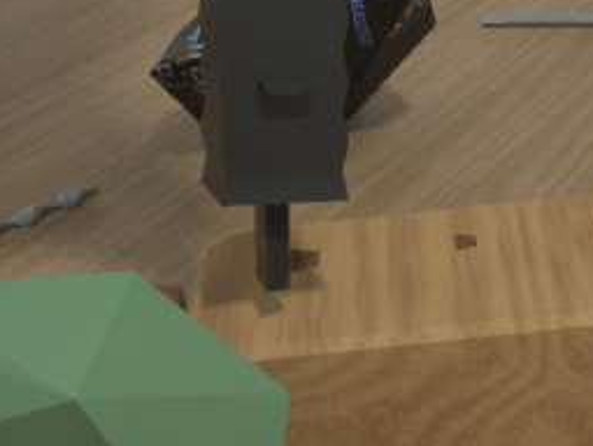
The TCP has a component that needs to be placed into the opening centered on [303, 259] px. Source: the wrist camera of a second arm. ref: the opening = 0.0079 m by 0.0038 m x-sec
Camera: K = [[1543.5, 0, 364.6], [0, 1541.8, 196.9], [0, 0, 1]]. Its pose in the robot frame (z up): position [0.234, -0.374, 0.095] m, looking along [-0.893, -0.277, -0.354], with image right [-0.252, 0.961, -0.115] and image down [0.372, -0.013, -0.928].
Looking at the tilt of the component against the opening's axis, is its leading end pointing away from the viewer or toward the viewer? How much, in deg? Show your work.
If it were straight, the component would be seen about 67° from end-on
It's seen about 76° from end-on
Its back end leans 76 - 67 = 9° away from the viewer, so its leading end points toward the viewer
=> 9° toward
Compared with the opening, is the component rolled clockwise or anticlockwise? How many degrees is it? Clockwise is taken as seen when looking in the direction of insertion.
15° anticlockwise
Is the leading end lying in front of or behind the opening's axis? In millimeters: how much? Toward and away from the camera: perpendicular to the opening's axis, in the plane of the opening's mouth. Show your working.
Leading end at (273, 284), opening at (303, 259)
Gap along the axis ≈ 3.9 mm
Pushed straight in, it lands at (278, 315)
Its miss has a component of 51.4 px toward the viewer
Scale that way ≈ 3.28 px/mm
Offset = 51.4 / 3.28 = 15.7 mm
=> 15.7 mm in front
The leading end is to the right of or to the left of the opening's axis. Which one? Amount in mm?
4.1 mm left
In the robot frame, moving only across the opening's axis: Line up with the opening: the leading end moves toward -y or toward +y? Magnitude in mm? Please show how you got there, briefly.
Move to the right ≈ 4.1 mm, along [-0.35, 0.94, 0.00]
Move away from the viewer ≈ 15.7 mm, along [-0.94, -0.35, 0.00]
y: 4.1 × 0.94 + 15.7 × -0.35 = -1.6 mm
=> 1.6 mm -y
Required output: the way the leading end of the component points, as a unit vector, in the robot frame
[0.19, -0.07, -0.98]
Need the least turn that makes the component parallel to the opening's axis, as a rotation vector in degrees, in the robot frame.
[4, 11, 0]
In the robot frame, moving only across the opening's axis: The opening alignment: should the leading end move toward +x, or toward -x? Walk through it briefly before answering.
Move to the right ≈ 4.1 mm, along [-0.35, 0.94, 0.00]
Move away from the viewer ≈ 15.7 mm, along [-0.94, -0.35, 0.00]
x: 4.1 × -0.35 + 15.7 × -0.94 = -16.2 mm
=> -x
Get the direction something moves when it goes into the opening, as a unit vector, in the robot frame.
[0.00, 0.00, -1.00]
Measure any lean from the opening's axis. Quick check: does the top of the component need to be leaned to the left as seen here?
Yes.
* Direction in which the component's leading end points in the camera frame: [0.00, 0.98, 0.19]
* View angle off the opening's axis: 67°
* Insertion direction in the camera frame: [0.11, 0.93, 0.35]
